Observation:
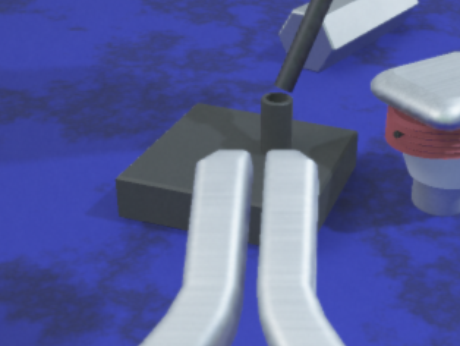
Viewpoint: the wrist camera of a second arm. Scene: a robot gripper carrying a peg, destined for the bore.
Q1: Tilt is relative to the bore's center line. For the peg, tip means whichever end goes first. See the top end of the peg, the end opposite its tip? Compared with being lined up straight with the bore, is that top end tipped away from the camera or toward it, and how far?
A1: Away from the camera, 14.7 degrees.
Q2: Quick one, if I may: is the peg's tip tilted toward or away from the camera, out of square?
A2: Toward
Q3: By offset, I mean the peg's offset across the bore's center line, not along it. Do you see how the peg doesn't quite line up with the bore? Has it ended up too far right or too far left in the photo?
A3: It's ended up too far right.
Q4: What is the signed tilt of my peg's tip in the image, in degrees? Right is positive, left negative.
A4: -22.1°
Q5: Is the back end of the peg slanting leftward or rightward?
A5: It slants rightward.
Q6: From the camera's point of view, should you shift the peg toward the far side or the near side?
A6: The near side
